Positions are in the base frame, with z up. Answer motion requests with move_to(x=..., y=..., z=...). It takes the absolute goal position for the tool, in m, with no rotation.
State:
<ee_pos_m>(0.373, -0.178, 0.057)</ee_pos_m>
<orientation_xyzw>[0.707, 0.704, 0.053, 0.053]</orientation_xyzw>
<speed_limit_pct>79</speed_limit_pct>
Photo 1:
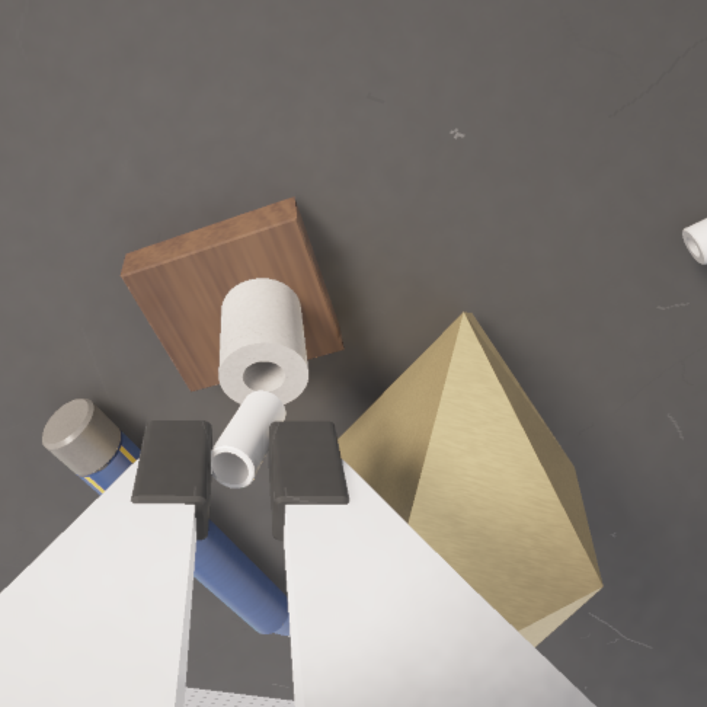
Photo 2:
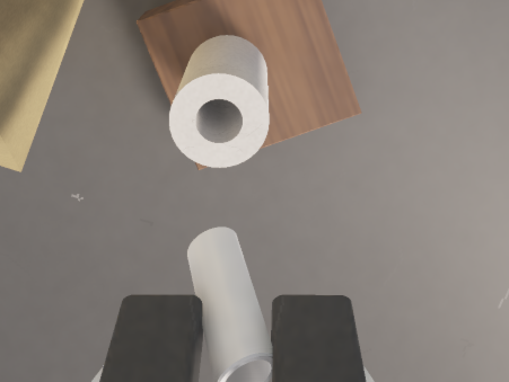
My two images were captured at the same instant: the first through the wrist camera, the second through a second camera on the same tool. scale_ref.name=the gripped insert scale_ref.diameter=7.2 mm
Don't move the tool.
move_to(x=0.373, y=-0.178, z=0.057)
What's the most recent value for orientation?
[0.707, 0.704, 0.053, 0.053]
